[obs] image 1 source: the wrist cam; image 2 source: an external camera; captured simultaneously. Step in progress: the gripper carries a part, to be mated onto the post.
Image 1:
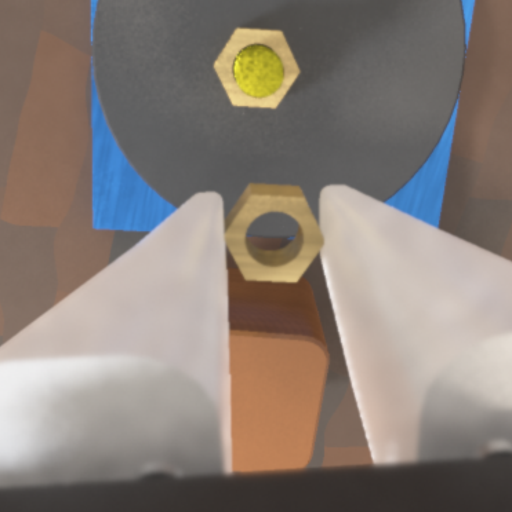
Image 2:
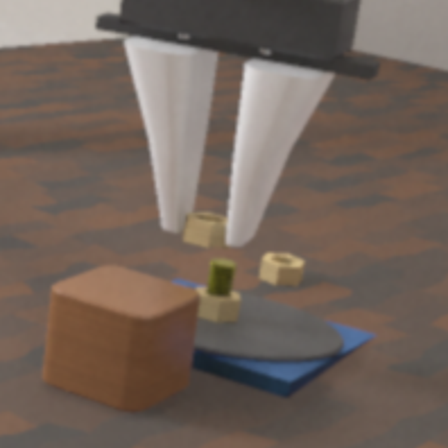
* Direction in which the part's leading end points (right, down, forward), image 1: [-0.03, -0.30, 0.95]
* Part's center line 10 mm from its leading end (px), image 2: [209, 219]
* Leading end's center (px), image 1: [271, 224]
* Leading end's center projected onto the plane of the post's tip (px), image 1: [267, 207]
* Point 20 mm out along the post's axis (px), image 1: [264, 81]
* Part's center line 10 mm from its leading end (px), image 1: [274, 239]

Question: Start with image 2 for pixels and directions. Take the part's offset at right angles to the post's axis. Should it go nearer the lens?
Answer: No

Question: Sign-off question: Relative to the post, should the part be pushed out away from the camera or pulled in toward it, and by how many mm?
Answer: Out away from the camera, 31.5 mm
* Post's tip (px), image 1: [259, 73]
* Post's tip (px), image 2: [224, 262]
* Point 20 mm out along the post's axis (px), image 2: [231, 218]
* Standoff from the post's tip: 14.4 mm
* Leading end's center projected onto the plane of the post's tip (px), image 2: [200, 275]
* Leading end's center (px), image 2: [205, 242]

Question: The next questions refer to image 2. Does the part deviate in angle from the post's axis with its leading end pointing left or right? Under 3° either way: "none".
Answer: none
